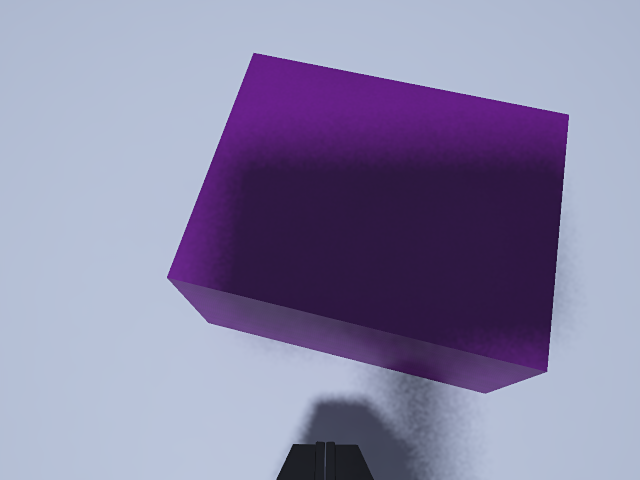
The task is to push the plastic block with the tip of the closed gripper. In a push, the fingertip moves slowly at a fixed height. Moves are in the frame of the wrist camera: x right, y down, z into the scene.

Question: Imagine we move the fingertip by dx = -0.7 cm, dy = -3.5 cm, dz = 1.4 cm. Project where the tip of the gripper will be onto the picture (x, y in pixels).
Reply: (291, 274)

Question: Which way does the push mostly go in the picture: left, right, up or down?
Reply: up

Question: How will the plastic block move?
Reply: It slides, and turns clockwise by about 15° (seen from above).
